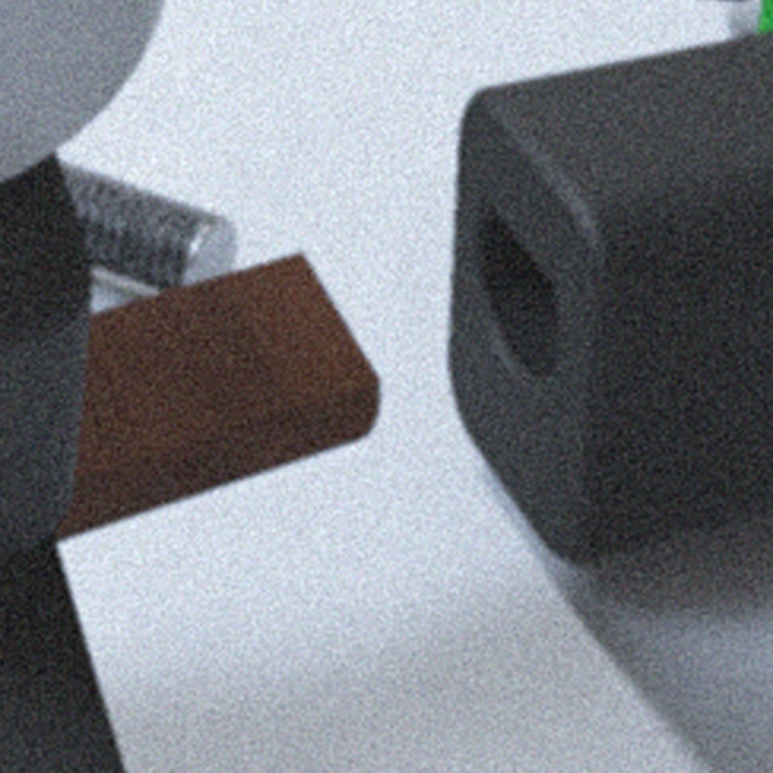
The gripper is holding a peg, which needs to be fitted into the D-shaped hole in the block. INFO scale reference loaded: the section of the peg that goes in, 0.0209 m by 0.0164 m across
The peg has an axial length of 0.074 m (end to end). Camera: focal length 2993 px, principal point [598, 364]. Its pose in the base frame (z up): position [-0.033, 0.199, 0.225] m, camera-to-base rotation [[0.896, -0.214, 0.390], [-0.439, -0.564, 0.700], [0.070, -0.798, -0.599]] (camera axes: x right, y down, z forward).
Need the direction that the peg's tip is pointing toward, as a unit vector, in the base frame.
[0.99, 0.17, -0.04]

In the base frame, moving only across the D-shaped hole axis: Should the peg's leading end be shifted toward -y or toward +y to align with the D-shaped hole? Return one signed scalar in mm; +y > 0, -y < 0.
8.5

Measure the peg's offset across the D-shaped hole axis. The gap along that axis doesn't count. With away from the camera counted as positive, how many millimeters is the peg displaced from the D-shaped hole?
-9.6 mm

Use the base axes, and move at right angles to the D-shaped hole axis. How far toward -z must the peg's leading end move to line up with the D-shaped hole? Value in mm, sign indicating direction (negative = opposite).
4.8

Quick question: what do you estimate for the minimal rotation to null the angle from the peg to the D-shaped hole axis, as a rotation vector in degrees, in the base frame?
[0, -2, -10]

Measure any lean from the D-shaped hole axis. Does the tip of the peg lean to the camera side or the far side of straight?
It leans to the far side, by 8.9°.

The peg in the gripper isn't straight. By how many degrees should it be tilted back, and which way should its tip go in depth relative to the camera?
8.9°, tip toward the camera

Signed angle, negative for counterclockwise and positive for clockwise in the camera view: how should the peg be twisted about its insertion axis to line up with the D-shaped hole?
-21.7°

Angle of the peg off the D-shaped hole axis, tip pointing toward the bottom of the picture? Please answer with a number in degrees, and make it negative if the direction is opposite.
-4.2

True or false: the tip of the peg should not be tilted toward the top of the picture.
True

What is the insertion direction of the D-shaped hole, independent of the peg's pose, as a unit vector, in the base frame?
[1.00, 0.00, 0.00]
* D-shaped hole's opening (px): [514, 290]
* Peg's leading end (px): [328, 347]
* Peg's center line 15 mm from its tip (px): [202, 386]
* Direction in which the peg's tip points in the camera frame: [0.81, -0.27, 0.52]
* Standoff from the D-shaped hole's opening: 25.8 mm
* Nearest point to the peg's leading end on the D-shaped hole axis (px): [297, 338]
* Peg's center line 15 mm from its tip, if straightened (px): [192, 378]
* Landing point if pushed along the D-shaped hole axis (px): [550, 296]
